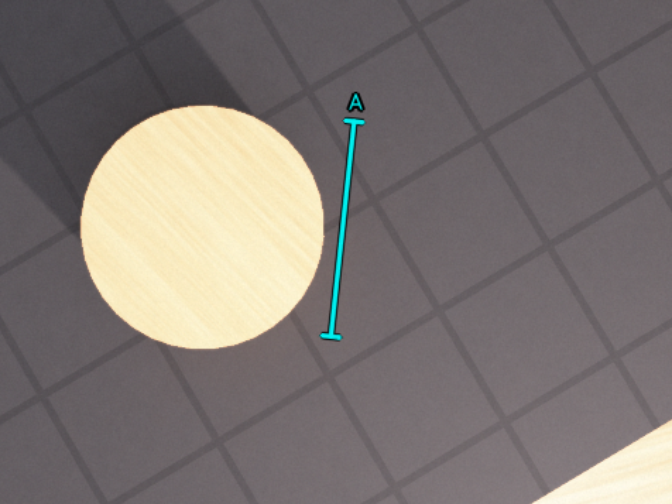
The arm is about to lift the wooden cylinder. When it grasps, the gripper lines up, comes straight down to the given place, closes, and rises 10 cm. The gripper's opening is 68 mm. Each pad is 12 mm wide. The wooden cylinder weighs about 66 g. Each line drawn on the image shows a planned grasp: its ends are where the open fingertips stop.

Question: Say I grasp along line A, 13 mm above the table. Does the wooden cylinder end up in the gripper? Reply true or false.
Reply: false
